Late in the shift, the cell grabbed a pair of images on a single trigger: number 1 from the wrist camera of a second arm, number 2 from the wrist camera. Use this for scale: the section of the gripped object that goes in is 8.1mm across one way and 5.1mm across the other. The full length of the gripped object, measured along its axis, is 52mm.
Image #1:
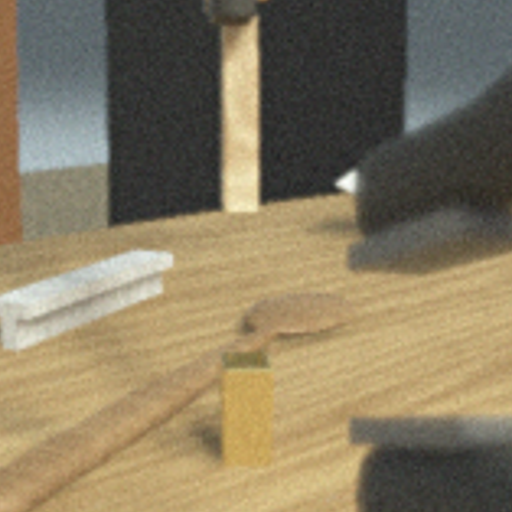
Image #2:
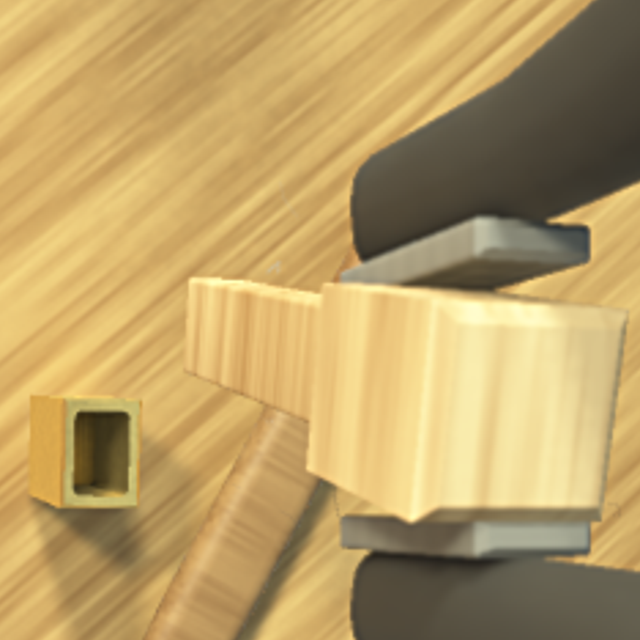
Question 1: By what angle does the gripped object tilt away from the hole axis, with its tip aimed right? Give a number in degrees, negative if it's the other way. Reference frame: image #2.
0

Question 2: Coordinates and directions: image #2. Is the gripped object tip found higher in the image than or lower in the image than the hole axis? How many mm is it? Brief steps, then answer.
Tip at (214, 326), hole at (101, 453)
Gap along the axis ≈ 29.2 mm
Pushed straight in, it lands at (126, 335)
Its miss has a component of 118.0 px up in the image
Scale that way ≈ 9.34 px/mm
Offset = 118.0 / 9.34 = 12.6 mm
=> 12.6 mm higher

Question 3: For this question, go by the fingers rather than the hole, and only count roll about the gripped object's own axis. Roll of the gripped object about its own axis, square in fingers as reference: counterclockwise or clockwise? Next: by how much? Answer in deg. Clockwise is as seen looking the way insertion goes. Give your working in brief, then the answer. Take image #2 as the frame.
Across its tip, its midline runs from (210, 373) to (217, 279)
Square in the fingers, that would run from (210, 373) to (217, 279)
So it's rolled about 0°
=> 0°

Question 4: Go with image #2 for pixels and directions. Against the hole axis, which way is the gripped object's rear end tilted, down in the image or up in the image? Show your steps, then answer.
Tip at (214, 326)
50 mm back along its center line: (512, 412)
If it were straight, that would be at (523, 294)
The difference has a component of 118.2 px down in the image
At about 19.3 px/mm, that's 118.2 / 19.3 = 6.1 mm
Its rear end leans asin(6.1 / 50) = 7° that way, so its tip points up in the image
=> down

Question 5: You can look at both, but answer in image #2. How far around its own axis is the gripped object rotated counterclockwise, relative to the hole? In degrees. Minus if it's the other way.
0

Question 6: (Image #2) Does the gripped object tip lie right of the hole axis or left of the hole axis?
right

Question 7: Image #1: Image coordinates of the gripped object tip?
(239, 211)

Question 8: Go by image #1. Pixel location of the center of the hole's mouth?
(246, 360)

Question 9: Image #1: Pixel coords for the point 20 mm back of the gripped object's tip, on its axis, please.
(239, 88)

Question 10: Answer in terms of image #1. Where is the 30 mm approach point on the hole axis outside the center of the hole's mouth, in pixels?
(248, 194)

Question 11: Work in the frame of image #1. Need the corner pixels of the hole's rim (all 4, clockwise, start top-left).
(227, 353), (261, 352), (266, 367), (230, 367)

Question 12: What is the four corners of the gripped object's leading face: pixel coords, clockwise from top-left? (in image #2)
(189, 277), (245, 280), (238, 373), (183, 372)

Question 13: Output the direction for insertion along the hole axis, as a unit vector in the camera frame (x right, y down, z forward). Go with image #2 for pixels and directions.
[-0.27, -0.09, 0.96]

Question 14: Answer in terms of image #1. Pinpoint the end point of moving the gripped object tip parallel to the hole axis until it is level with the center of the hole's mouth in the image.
(237, 381)

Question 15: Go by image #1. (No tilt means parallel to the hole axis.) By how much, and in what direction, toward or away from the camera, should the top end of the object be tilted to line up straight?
7° toward the camera

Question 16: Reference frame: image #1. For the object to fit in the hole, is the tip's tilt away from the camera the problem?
No
